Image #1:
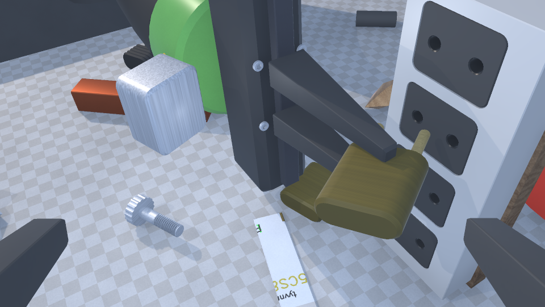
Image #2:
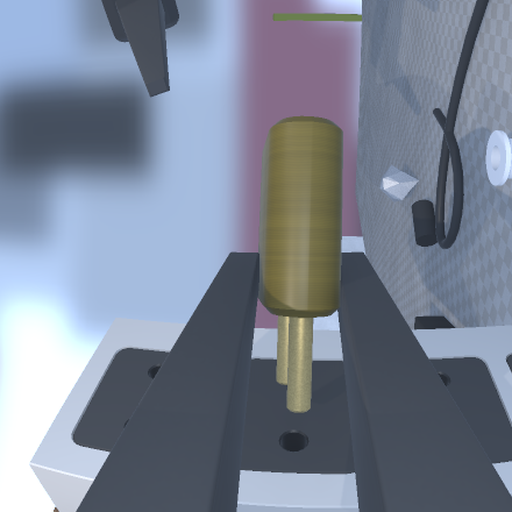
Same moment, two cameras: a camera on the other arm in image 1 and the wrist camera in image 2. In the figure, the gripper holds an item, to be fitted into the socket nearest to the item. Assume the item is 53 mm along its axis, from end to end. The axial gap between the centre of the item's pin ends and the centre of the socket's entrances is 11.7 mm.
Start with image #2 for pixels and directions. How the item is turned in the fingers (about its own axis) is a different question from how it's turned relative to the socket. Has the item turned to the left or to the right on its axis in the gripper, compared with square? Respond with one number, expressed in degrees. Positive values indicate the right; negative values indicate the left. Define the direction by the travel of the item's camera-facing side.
8
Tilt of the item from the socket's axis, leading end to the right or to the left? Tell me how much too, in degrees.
2° left
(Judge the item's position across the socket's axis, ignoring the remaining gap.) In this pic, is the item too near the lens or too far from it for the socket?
Too near
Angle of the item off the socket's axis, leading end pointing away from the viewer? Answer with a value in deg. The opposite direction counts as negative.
-29
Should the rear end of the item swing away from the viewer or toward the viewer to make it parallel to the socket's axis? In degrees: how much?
29° toward
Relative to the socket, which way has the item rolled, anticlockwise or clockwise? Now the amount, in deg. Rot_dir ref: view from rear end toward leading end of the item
10° anticlockwise
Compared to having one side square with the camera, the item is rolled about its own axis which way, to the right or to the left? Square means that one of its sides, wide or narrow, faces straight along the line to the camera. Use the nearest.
right
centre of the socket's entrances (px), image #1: (434, 128)
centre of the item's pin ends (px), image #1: (401, 129)
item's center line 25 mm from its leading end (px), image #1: (381, 168)
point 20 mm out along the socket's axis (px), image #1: (398, 147)
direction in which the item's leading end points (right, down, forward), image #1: [0.48, -0.62, 0.62]
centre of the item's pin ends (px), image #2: (291, 395)
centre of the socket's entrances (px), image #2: (295, 409)
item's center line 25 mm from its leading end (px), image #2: (295, 273)
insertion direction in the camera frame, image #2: [0.00, 0.94, 0.34]
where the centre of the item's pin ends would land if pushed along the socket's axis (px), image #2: (292, 431)
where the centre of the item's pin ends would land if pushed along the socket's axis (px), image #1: (422, 119)
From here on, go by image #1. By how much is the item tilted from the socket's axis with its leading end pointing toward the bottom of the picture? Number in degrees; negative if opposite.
-23
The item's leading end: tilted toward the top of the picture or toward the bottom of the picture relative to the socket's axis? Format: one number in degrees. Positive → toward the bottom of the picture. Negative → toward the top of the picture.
-23
